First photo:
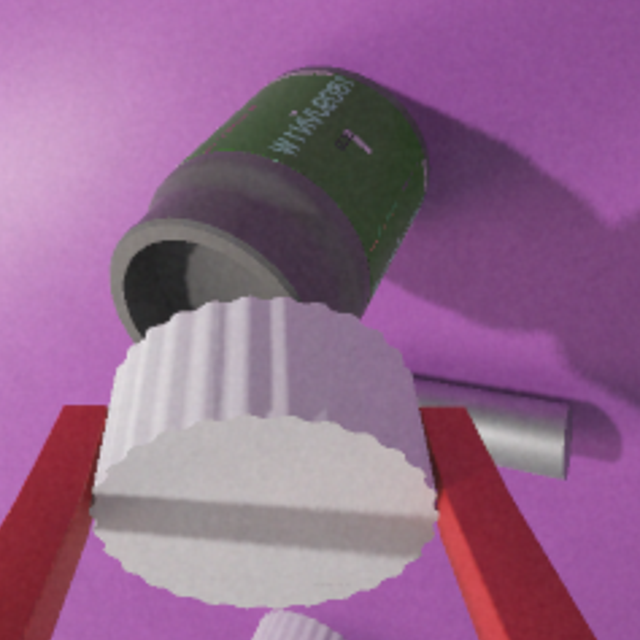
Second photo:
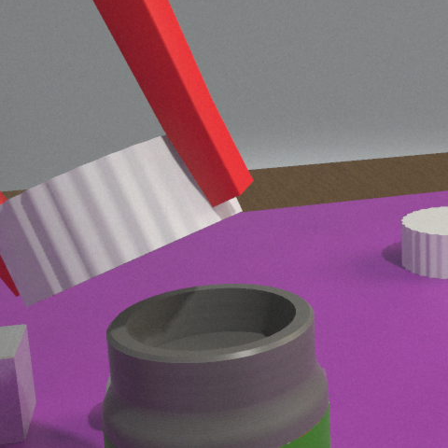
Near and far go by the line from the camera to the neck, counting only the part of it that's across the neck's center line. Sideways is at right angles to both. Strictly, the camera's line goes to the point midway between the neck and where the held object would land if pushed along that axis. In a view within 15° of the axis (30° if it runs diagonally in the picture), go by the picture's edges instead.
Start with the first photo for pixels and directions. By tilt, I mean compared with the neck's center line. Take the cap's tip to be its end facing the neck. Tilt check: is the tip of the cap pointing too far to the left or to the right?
left

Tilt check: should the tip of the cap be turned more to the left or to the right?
right

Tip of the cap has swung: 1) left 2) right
1

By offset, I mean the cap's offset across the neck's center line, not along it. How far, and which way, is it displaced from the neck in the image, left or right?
19.2 mm right

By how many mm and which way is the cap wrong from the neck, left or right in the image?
19.2 mm right

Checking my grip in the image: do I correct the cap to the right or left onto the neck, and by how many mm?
Left, 19.2 mm
